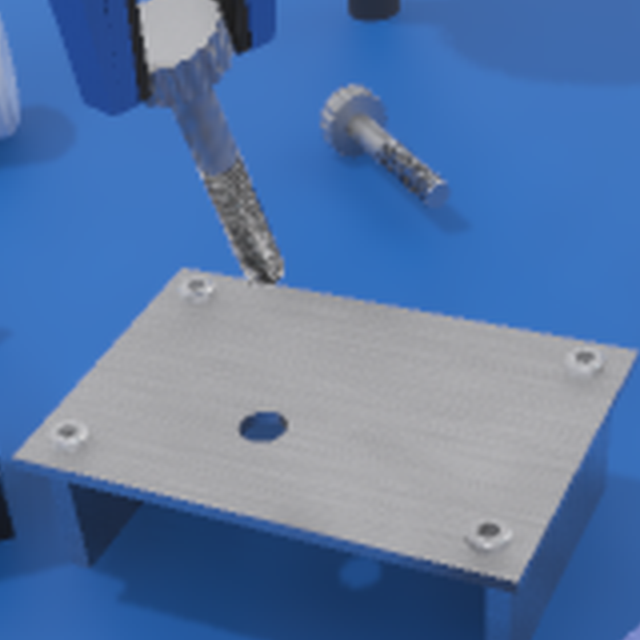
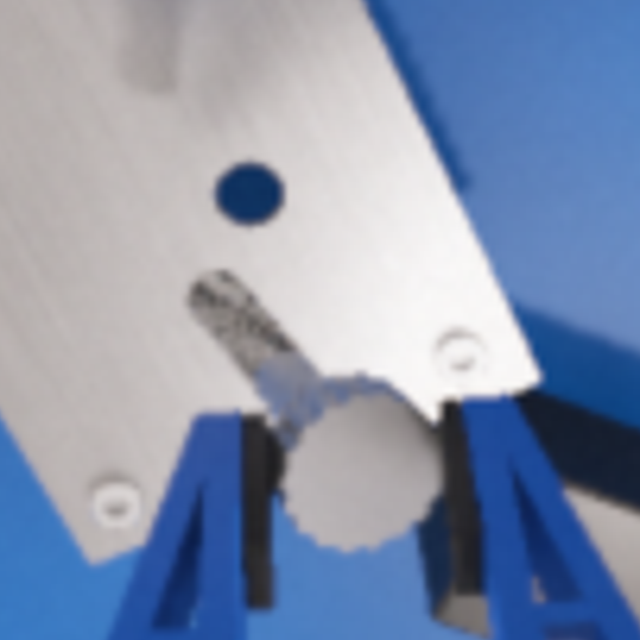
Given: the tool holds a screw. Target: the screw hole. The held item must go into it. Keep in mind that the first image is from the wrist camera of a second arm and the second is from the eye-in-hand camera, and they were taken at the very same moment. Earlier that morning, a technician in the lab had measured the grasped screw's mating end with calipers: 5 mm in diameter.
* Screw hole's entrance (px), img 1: [263, 426]
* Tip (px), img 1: [265, 274]
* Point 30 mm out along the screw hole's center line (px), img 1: [235, 214]
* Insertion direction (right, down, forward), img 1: [0.10, 0.68, 0.73]
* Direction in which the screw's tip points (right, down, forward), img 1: [0.28, 0.47, 0.84]
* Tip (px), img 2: [213, 295]
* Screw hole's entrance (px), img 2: [249, 194]
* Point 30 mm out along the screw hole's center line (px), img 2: [258, 343]
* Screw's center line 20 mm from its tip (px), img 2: [294, 391]
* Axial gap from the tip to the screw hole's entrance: 21 mm
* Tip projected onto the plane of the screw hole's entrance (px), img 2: [211, 197]
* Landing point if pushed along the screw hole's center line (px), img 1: [282, 414]

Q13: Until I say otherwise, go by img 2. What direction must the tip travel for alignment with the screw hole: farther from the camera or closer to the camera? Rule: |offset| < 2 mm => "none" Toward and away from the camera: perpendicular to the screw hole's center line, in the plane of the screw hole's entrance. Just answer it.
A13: none

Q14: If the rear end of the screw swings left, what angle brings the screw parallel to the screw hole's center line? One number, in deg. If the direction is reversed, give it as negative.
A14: 17

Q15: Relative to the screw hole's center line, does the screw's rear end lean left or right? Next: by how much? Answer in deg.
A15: 17° right

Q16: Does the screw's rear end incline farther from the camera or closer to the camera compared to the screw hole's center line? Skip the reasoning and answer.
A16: Closer

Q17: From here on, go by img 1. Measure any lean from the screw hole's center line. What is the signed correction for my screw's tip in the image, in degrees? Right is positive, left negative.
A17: -12°
